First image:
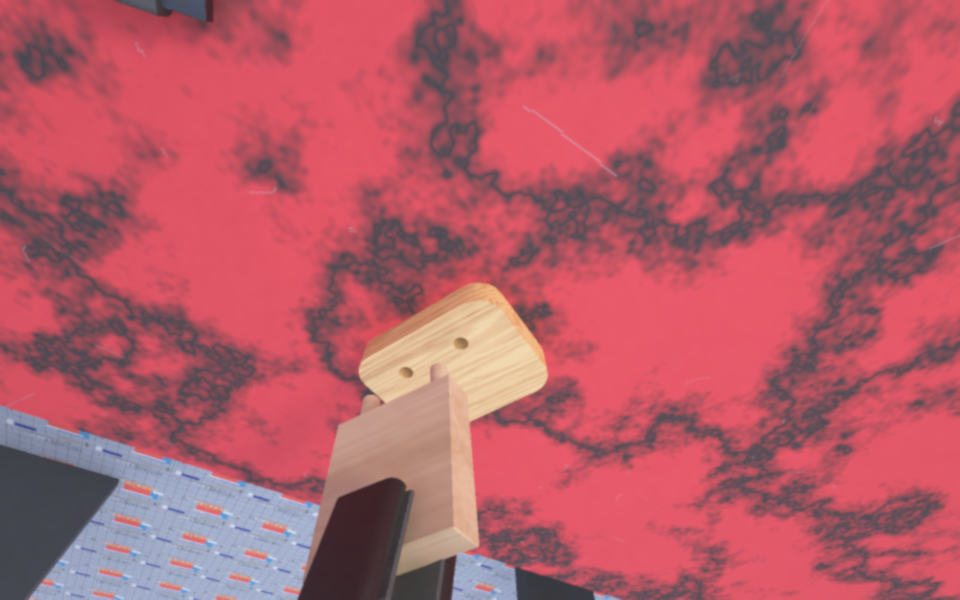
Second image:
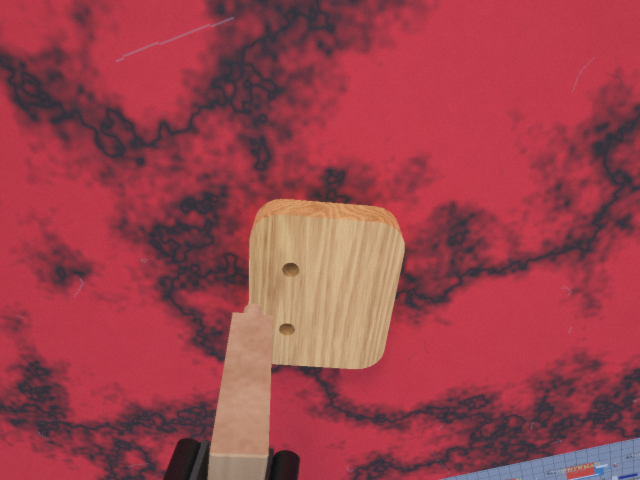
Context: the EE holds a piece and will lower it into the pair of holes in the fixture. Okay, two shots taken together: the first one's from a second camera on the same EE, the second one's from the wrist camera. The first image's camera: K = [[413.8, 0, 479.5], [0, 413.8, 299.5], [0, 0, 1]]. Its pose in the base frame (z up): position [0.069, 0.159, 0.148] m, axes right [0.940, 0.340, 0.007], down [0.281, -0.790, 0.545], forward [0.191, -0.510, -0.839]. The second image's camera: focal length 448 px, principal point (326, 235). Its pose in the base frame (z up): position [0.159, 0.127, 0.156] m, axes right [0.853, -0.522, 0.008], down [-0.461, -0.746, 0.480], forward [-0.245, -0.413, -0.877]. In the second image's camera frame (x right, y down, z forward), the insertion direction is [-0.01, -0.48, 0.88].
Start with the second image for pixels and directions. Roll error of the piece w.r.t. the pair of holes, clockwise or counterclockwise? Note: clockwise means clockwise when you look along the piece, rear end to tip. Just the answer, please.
Clockwise
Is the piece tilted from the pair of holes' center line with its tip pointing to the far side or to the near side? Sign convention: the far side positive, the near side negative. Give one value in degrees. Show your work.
If it were straight, the piece would be seen about 43° from end-on
It's seen about 40° from end-on
Its rear end leans 43 - 40 = 3° to the near side, so its tip points to the far side
Answer: 3
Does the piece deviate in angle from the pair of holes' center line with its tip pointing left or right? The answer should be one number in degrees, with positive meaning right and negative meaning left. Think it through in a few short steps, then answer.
Tip at (248, 344)
30 mm back along its center line: (242, 413)
If it were straight, that would be at (233, 417)
The difference has a component of 7.6 px right
At about 3.52 px/mm, that's 7.6 / 3.52 = 2.2 mm
Its rear end leans asin(2.2 / 30) = 4° that way, so its tip points left
Answer: -4
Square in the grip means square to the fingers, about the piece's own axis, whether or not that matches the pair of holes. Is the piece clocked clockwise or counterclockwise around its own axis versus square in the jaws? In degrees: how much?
4° clockwise
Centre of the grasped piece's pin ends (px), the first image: (404, 383)
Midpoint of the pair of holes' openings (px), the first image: (432, 358)
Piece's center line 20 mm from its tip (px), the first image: (400, 429)
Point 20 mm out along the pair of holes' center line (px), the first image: (428, 392)
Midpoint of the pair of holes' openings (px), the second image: (288, 300)
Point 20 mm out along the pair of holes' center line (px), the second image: (285, 335)
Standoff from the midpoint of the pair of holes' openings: 24.7 mm
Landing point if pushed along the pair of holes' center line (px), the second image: (257, 301)
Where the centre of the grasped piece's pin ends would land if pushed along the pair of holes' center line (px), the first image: (413, 341)
